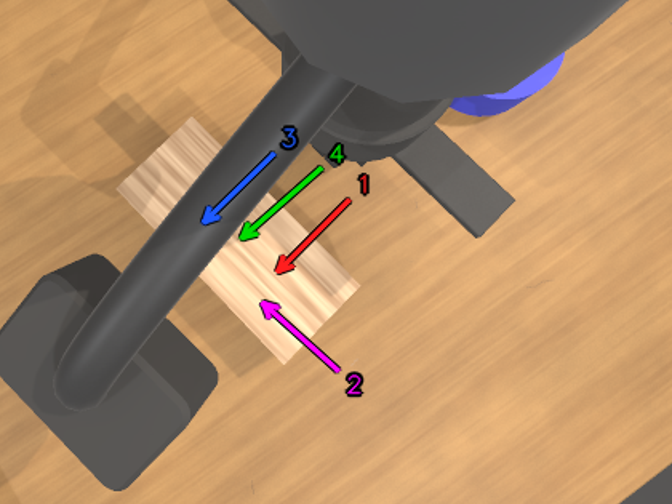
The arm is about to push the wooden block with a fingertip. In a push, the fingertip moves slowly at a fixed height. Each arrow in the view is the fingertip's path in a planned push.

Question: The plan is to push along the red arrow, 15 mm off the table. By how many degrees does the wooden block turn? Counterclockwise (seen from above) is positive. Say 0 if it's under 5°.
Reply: -23
